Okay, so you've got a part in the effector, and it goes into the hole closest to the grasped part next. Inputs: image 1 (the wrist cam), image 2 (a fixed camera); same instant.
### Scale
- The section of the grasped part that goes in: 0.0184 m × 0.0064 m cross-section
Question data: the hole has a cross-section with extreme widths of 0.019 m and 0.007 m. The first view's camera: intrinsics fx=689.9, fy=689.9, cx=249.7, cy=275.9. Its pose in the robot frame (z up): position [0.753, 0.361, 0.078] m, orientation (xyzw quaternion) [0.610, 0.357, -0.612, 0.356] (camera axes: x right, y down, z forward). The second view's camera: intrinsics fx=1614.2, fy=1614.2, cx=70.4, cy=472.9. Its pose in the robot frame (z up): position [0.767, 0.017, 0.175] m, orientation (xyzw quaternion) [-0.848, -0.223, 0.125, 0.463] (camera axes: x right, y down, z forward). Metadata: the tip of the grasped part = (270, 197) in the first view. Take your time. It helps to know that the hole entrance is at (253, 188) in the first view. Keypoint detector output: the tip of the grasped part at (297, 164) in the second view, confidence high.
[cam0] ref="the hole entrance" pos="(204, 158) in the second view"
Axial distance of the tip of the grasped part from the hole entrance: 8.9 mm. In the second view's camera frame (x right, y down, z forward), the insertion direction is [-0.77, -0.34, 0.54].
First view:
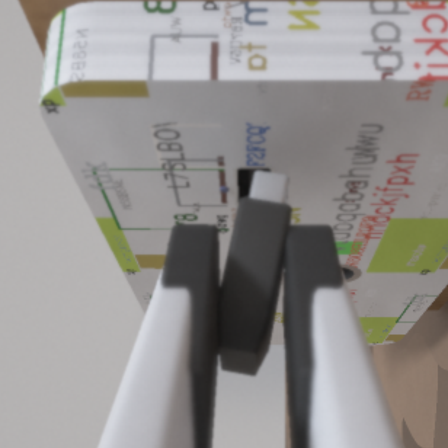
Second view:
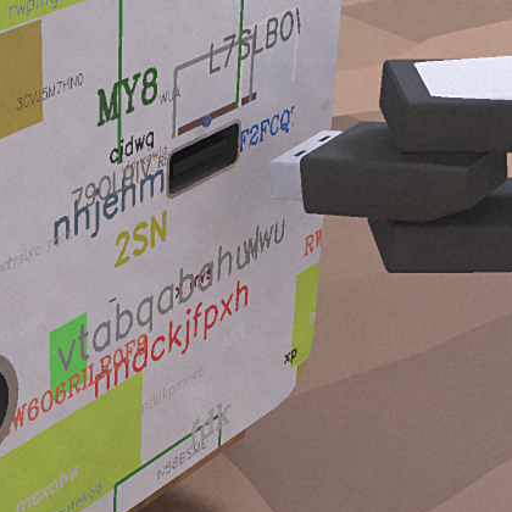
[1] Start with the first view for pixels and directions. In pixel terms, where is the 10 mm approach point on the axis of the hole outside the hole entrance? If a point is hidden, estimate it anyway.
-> (253, 231)
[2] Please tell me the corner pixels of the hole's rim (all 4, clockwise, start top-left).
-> (236, 167), (271, 167), (269, 207), (238, 207)
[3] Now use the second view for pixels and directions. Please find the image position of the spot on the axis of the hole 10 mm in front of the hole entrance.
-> (255, 173)
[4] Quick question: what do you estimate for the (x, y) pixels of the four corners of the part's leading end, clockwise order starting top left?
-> (267, 162), (323, 129), (326, 166), (271, 201)
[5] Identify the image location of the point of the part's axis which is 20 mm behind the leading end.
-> (409, 170)
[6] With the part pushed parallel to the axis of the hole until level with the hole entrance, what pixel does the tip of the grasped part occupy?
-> (253, 151)
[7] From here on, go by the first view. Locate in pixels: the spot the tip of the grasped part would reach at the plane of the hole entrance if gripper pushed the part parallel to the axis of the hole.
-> (270, 156)
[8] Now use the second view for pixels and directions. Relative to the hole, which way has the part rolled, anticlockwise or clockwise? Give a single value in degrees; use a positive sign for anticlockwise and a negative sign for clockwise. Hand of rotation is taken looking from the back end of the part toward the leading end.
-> 0
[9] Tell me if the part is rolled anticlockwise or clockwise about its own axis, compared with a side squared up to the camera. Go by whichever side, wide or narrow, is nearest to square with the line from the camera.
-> Anticlockwise
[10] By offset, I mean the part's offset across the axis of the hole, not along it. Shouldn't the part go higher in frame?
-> No
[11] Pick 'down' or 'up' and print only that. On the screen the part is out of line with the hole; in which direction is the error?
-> up
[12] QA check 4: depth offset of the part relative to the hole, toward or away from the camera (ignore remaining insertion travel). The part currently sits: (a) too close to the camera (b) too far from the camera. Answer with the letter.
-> b
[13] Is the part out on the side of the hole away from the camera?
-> Yes
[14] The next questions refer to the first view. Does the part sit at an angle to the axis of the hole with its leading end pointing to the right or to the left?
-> Right
